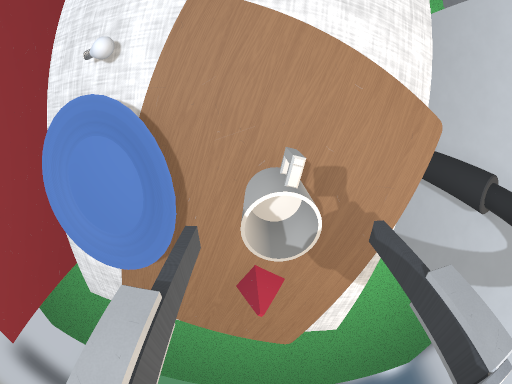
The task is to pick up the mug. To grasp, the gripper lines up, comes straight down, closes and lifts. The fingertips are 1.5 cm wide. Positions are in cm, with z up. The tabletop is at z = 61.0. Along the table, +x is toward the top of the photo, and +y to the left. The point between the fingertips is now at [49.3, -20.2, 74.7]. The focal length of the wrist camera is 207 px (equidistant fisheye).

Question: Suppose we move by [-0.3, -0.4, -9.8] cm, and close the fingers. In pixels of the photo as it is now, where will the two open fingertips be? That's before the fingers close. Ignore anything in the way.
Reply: [228, 183] and [327, 182]

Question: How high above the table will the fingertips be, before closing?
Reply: 3.9 cm

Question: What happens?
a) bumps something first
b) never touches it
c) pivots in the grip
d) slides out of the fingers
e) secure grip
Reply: e
